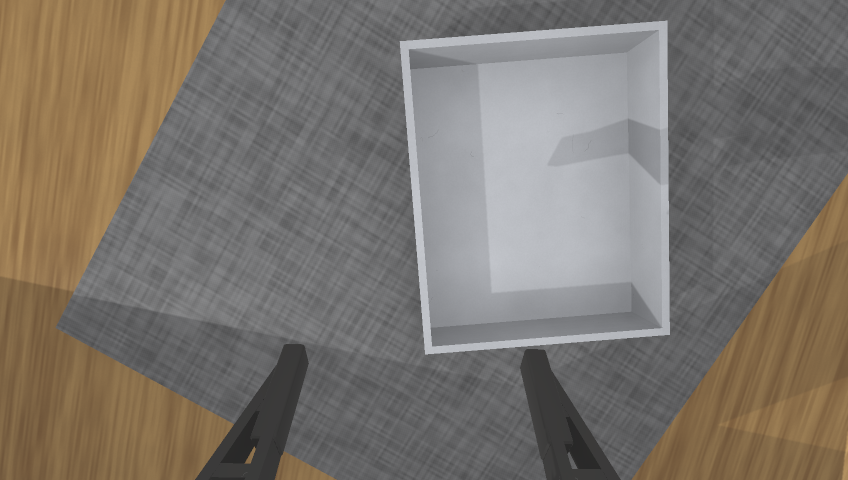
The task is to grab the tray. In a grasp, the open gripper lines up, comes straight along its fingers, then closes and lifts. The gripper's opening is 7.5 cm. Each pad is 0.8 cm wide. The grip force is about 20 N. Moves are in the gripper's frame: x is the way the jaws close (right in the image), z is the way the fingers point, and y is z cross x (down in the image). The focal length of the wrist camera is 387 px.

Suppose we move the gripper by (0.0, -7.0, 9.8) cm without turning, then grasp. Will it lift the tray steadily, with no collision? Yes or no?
No
